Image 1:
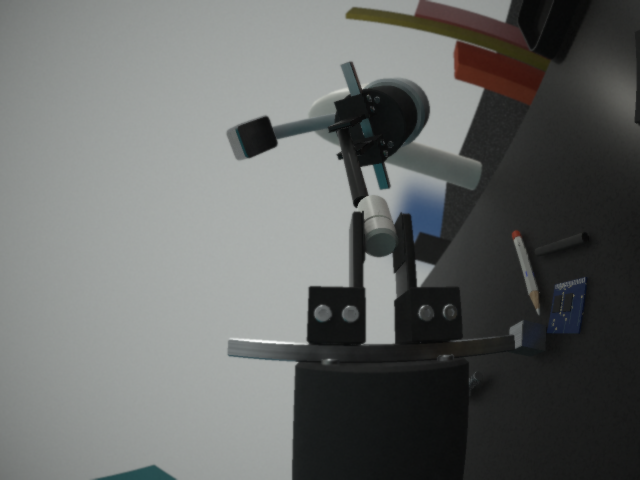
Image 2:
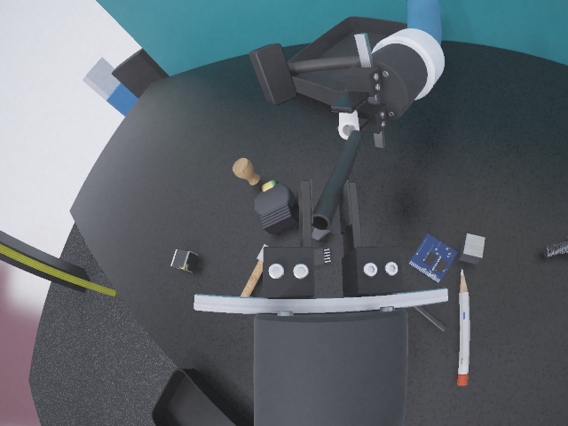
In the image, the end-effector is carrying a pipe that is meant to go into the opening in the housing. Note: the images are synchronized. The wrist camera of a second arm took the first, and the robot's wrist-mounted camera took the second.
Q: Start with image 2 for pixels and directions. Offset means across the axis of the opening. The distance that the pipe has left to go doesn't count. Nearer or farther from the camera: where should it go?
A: farther
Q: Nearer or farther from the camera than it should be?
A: nearer
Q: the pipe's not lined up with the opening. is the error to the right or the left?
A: to the right
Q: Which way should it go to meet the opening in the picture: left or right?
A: Left
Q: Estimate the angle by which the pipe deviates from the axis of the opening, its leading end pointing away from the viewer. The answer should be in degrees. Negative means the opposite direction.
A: 4
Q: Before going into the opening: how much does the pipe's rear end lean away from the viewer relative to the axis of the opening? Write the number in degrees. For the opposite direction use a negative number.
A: -4
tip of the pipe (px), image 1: (361, 202)
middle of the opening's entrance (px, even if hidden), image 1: (372, 208)
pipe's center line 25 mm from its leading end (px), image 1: (353, 171)
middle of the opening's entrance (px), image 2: (349, 131)
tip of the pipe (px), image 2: (356, 136)
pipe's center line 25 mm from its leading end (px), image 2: (347, 158)
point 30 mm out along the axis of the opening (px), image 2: (350, 158)
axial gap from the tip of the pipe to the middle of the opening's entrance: 1.28 cm
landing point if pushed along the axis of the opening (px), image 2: (355, 125)
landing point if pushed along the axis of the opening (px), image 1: (364, 217)
